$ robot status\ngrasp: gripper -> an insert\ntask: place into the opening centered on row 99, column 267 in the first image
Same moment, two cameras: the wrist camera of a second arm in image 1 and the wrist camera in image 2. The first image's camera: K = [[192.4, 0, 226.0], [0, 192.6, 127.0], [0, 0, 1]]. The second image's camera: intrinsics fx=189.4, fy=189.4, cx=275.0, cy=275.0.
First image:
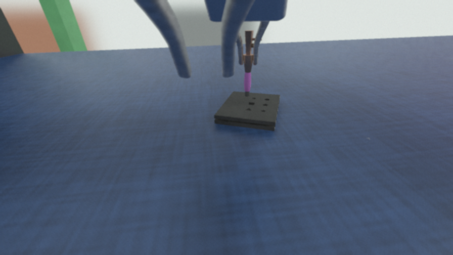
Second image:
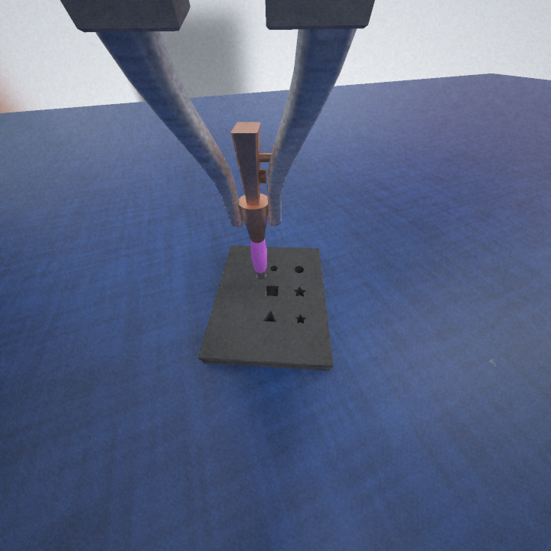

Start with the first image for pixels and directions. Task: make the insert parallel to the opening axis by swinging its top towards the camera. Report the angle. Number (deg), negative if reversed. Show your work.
If it were straight, the insert would be seen about 70° from end-on
It's seen about 71° from end-on
Its top leans 71 - 70 = 1° further from the camera, so its leading end points nearer to the camera
=> 1

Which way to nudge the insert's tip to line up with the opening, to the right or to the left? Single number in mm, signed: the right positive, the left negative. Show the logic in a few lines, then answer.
Leading end at [247, 95], opening at [267, 99]
Gap along the axis ≈ 7.3 mm
Pushed straight in, it lands at [246, 101]
Its miss has a component of 20.0 px to the left
Scale that way ≈ 0.81 px/mm
Offset = 20.0 / 0.81 = 24.7 mm
=> 24.7

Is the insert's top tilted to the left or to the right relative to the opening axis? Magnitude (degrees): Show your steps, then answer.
Leading end at [247, 95]
50 mm back along its center line: [248, 52]
If it were straight, that would be at [248, 52]
The difference has a component of 0.2 px to the right
At about 0.92 px/mm, that's 0.2 / 0.92 = 0.2 mm
Its top leans asin(0.2 / 50) = 0° that way
=> 0°

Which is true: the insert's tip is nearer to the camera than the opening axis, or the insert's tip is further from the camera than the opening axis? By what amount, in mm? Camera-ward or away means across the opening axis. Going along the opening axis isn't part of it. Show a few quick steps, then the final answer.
The first image: leading end at [247, 95], opening at [267, 99]
The second image: leading end at [261, 276], opening at [299, 269]
Let g be the gap along the axis, d the offset away from the first image's camera, and s the offset to the right in the first image
s ≈ -24.7 mm
In the first image it looks 3.1 mm out along the axis: 0.93 g + 0.36 d + 0.02 s = 3.1
In the second image it looks -6.9 mm out along the axis: 0.65 g + 0.74 d + 0.2 s = -6.9
Solving: g = 7.4 mm, d = -9.2 mm
=> Nearer, 9.2 mm
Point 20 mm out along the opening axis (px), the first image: [268, 83]
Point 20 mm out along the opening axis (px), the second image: [302, 247]
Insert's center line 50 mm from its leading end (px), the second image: [253, 194]
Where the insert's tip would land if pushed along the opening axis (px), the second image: [262, 283]

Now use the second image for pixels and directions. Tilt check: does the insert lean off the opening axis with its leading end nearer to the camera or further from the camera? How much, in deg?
Nearer, 1°

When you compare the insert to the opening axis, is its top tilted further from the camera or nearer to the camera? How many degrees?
Further, 1°
